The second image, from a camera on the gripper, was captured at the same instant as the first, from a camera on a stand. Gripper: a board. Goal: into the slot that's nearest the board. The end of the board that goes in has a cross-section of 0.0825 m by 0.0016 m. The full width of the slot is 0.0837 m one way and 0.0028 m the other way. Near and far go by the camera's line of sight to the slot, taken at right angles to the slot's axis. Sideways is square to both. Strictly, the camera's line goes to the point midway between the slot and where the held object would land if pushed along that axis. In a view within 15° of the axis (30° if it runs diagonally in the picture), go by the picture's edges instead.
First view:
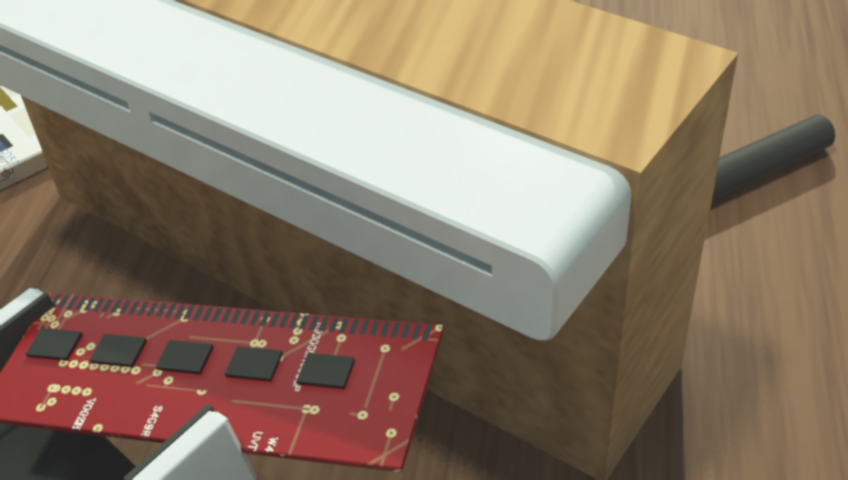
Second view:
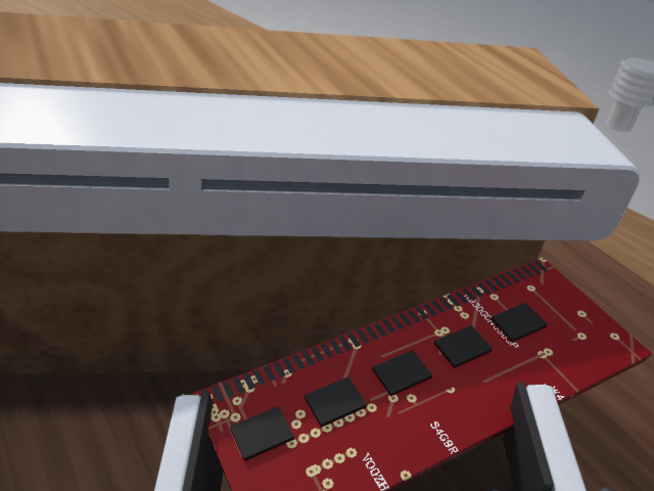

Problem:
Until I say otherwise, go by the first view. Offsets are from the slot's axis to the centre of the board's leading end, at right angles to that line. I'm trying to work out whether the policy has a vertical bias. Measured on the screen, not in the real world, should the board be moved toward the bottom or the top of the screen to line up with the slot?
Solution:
Top
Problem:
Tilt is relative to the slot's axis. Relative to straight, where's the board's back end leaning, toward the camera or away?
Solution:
It's leaning toward the camera.
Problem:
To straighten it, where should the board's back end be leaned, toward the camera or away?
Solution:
It should be leaned away from the camera.
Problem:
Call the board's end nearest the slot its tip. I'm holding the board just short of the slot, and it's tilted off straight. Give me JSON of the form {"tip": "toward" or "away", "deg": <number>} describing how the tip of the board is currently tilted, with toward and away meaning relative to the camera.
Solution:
{"tip": "away", "deg": 13}
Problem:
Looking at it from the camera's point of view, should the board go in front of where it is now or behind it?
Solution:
front
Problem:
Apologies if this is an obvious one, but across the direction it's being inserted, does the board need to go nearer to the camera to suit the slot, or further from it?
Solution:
nearer
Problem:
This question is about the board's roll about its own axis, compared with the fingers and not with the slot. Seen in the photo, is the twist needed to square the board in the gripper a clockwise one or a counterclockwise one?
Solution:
It's a counterclockwise twist.
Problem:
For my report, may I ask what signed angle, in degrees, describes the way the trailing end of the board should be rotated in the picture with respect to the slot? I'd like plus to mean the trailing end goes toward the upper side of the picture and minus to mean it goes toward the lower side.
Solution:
+17°
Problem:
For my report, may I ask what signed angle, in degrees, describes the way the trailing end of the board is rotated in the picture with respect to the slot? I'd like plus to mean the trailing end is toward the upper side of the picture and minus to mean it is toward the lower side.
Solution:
-17°
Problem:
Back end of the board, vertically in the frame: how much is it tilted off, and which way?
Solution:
17°, down
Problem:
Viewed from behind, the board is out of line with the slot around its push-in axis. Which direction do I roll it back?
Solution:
Clockwise
